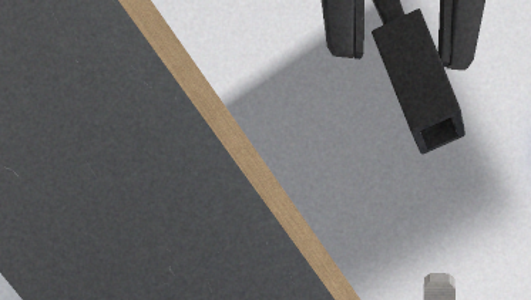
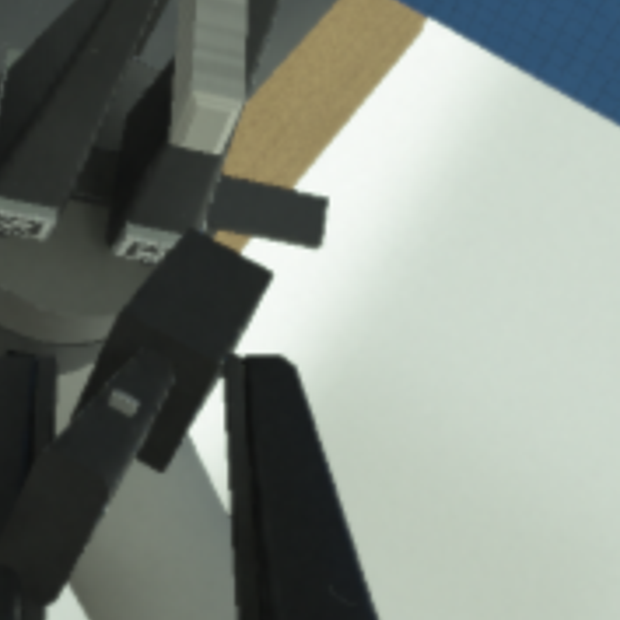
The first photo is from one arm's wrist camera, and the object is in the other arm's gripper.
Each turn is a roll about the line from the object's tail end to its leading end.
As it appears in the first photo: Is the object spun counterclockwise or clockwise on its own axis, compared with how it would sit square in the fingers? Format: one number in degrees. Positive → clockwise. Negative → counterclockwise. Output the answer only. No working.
-23

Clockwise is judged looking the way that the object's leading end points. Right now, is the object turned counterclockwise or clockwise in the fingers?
clockwise
